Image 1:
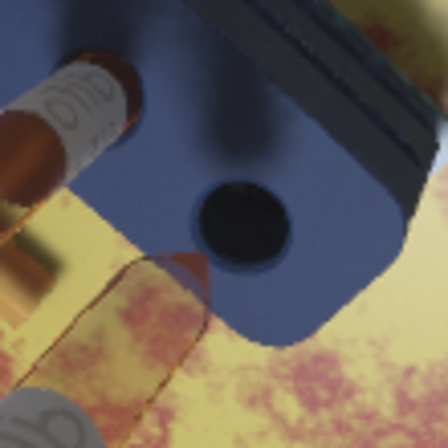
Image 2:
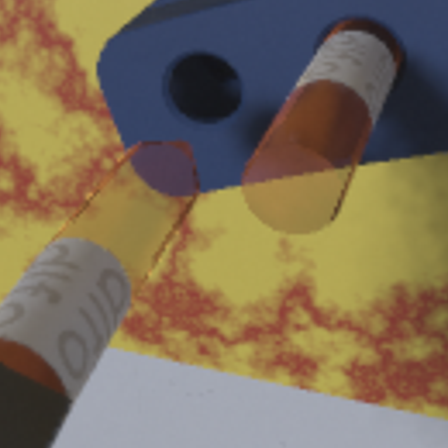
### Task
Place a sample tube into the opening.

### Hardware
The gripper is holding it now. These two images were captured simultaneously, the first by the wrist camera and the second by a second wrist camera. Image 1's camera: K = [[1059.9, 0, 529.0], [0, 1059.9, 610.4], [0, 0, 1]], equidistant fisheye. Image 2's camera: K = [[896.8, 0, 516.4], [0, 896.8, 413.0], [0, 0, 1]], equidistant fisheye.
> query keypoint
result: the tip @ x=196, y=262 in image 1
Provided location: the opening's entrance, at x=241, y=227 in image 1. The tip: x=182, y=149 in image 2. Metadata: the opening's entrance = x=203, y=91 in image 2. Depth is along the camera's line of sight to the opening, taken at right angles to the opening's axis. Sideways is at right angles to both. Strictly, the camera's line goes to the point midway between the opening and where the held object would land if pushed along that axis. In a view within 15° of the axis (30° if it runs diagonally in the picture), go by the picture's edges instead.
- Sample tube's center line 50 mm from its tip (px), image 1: x=56, y=432
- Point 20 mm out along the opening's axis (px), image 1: x=209, y=273
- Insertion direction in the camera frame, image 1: [0.04, -0.69, 0.72]
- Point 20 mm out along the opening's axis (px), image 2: x=171, y=130
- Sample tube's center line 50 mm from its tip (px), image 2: x=87, y=277
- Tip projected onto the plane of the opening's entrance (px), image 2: x=220, y=99
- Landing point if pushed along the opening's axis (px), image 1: x=237, y=206
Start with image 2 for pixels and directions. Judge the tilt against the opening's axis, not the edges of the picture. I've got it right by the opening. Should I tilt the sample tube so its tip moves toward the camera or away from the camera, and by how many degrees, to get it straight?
Tip toward the camera, 5°
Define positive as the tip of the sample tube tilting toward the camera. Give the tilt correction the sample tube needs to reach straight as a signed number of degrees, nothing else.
5
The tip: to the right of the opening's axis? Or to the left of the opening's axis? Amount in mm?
Right, 4.2 mm
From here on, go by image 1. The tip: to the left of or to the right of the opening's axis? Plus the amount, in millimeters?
Left, 0.1 mm
